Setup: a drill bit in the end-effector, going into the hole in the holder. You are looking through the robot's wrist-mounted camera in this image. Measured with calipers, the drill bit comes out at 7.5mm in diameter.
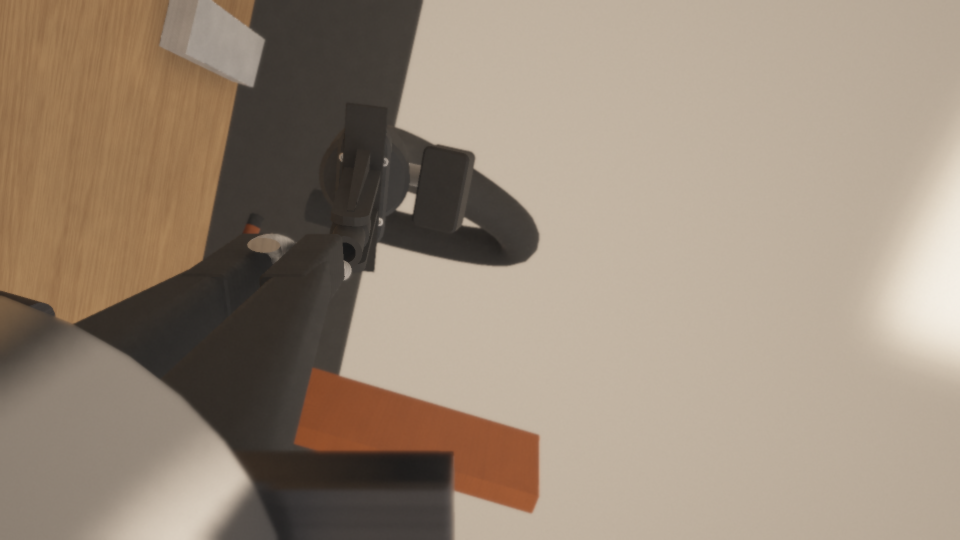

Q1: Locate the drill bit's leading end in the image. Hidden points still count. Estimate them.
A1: (341, 270)

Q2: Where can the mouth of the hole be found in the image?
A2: (344, 252)

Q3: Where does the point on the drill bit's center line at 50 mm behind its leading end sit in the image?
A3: (305, 258)

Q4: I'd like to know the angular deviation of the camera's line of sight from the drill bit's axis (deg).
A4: 12°

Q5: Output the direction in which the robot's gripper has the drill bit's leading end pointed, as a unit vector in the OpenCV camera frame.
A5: [-0.02, 0.07, 1.00]

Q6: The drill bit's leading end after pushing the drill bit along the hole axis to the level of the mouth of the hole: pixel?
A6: (345, 256)

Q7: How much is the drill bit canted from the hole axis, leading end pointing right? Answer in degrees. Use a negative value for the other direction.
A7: 12

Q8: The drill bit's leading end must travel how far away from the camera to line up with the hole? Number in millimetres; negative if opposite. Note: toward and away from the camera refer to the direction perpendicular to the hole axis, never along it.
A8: -1.4

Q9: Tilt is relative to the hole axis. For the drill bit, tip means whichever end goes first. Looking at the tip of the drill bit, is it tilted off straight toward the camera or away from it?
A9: Away

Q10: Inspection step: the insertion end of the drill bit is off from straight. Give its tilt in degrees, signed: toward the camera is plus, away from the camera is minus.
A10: -22°
